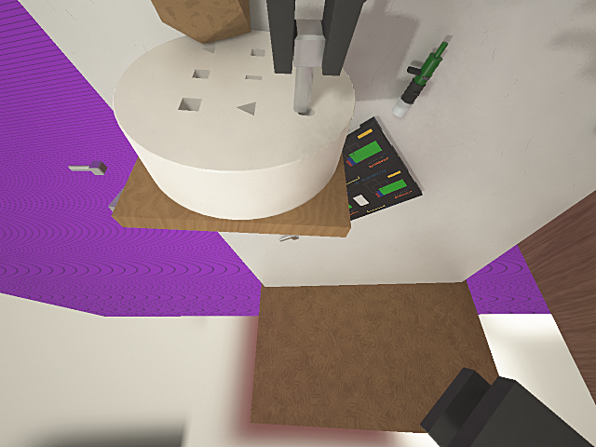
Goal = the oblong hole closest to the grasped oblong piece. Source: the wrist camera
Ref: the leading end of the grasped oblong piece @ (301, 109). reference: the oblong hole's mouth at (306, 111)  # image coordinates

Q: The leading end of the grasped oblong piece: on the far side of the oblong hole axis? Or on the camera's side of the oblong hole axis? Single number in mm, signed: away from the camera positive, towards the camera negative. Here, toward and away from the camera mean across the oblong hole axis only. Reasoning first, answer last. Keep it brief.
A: Tip at (301, 109), oblong hole at (306, 111)
Gap along the axis ≈ 0.5 mm
Pushed straight in, it lands at (301, 110)
Its miss has a component of 1.1 px away from the camera
Scale that way ≈ 1.26 px/mm
Offset = 1.1 / 1.26 = 0.9 mm
Answer: 0.9
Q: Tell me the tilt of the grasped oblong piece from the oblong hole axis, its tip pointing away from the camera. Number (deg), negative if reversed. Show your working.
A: Tip at (301, 109)
30 mm back along its center line: (307, 46)
If it were straight, that would be at (308, 40)
The difference has a component of 5.3 px towards the camera
At about 1.26 px/mm, that's 5.3 / 1.26 = 4.2 mm
Its rear end leans asin(4.2 / 30) = 8° that way, so its tip points away from the camera
Answer: 8
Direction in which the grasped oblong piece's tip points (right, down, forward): [-0.04, 0.38, 0.93]
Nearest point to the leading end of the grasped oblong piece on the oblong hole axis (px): (306, 110)
